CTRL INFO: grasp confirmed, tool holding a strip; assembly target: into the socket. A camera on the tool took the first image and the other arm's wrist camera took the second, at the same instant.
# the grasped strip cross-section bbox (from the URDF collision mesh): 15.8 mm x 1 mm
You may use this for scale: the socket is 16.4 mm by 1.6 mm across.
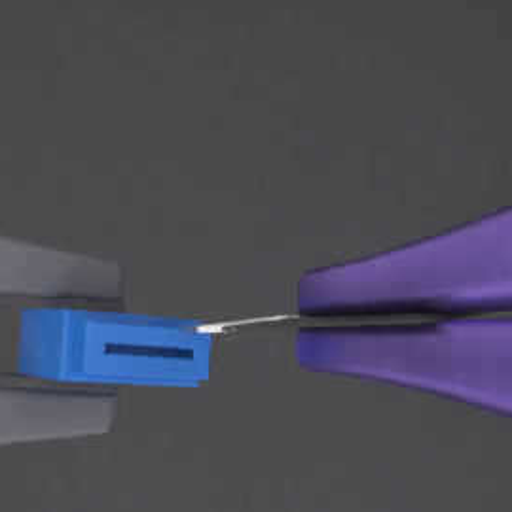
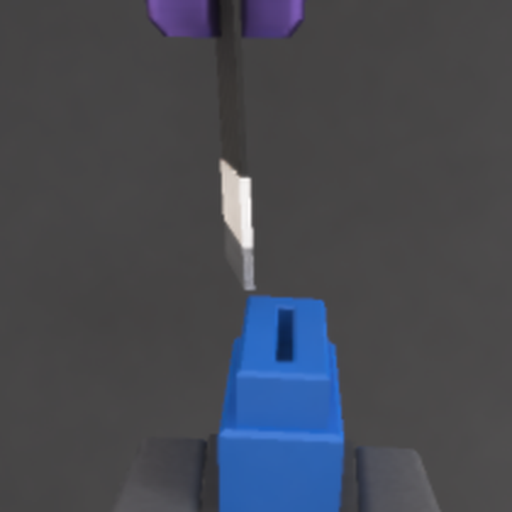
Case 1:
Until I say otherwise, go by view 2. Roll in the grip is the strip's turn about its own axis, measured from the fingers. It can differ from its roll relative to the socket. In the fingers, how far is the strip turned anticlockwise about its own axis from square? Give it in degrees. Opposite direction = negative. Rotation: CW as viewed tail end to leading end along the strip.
10

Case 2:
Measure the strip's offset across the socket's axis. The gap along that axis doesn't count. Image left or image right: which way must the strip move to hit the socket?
Image right

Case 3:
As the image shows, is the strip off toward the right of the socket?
No

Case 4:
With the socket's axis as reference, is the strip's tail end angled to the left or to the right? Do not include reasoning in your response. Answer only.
left

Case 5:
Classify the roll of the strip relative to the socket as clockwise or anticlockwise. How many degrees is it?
10° anticlockwise

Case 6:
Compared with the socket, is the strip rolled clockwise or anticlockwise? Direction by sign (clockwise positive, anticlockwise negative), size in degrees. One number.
-10

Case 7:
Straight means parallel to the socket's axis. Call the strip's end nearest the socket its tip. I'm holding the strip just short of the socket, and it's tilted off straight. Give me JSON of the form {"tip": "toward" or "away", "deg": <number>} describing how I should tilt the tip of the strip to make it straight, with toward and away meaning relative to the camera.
{"tip": "away", "deg": 3}

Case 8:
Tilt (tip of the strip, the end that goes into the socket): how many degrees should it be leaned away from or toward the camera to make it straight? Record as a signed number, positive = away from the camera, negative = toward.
3°

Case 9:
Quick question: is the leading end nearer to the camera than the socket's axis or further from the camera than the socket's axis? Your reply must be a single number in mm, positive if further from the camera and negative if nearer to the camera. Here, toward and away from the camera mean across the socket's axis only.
12
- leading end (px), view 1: (222, 325)
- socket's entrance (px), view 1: (151, 351)
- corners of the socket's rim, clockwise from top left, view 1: (106, 342), (194, 349), (194, 358), (105, 353)
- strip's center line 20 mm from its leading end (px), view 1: (306, 321)
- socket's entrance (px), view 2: (284, 331)
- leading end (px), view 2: (239, 272)
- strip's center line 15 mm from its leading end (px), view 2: (231, 110)
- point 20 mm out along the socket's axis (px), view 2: (292, 95)
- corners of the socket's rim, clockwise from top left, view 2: (278, 305), (293, 306), (292, 361), (275, 360)
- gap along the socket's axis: 2 mm
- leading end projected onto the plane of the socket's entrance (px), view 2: (239, 293)
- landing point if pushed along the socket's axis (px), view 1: (214, 325)

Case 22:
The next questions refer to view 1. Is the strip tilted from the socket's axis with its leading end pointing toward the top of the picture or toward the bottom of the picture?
down

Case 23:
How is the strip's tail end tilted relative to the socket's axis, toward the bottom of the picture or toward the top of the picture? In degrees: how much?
3° up

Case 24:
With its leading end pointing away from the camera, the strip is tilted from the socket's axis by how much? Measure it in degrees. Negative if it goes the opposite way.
-3

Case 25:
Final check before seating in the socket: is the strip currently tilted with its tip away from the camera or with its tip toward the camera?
It is tilted with its tip 3° toward the camera.
